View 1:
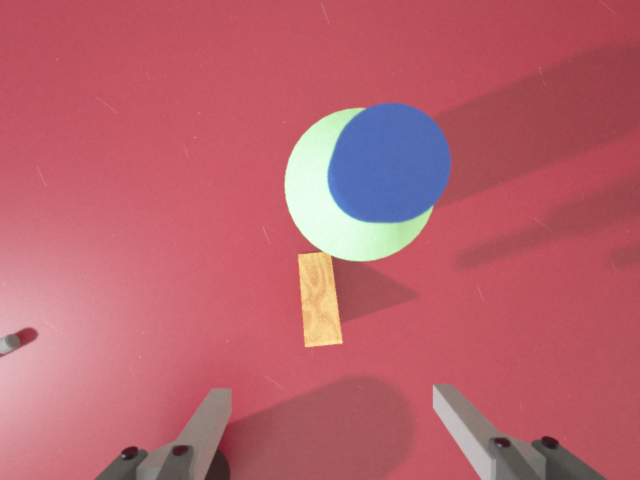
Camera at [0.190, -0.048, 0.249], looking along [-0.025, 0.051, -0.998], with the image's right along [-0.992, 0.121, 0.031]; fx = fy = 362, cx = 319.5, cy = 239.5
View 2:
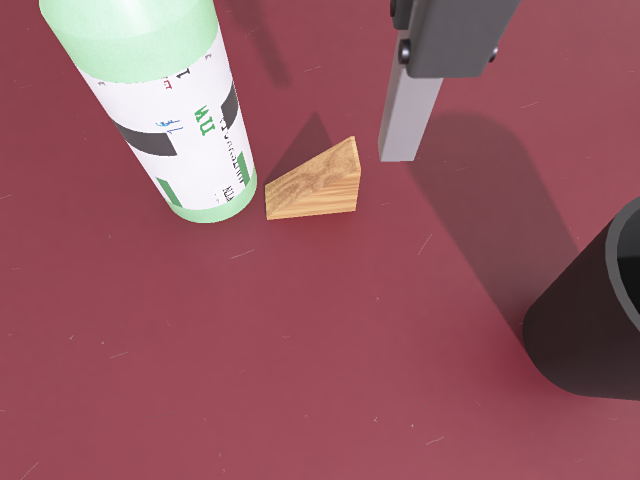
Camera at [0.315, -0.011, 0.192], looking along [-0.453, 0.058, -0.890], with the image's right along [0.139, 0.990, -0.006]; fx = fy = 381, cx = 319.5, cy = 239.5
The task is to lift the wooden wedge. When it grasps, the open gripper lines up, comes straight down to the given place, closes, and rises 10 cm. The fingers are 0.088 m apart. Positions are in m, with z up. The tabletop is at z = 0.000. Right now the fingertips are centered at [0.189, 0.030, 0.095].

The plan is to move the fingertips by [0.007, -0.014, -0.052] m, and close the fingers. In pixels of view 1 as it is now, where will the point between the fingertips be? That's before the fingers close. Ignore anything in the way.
[313, 333]

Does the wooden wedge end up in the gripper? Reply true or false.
false
